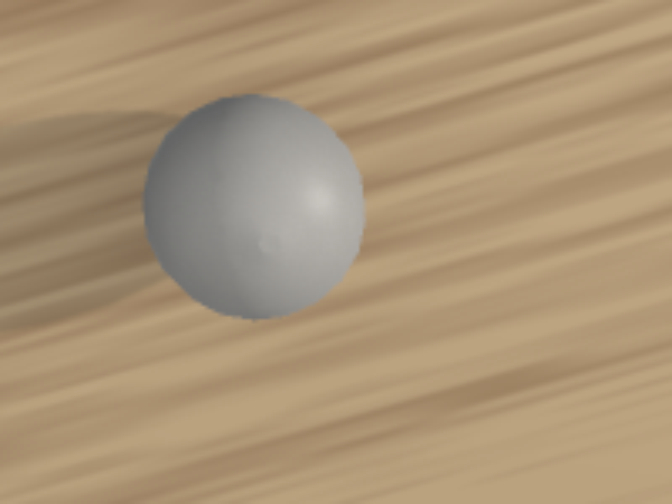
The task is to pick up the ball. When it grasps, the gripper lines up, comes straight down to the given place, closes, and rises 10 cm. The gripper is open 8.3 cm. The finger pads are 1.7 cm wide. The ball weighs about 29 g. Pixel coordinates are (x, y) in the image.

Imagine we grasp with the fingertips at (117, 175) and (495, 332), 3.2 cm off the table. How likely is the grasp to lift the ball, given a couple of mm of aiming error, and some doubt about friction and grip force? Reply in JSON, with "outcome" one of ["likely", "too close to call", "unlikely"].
{"outcome": "too close to call"}
